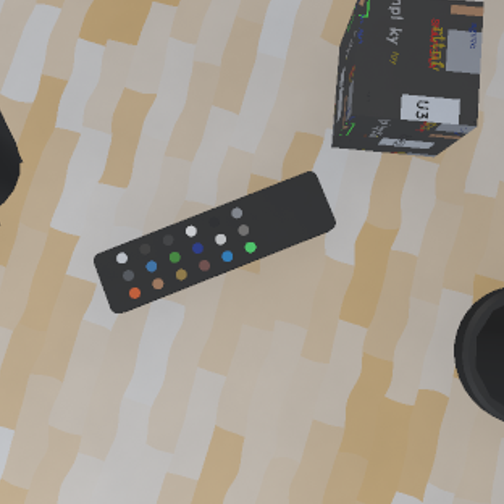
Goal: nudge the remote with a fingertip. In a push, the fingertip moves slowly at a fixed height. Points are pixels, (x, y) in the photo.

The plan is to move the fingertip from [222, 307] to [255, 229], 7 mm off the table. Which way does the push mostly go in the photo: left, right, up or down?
up

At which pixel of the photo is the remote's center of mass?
[215, 242]

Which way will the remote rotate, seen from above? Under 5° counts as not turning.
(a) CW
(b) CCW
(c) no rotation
b
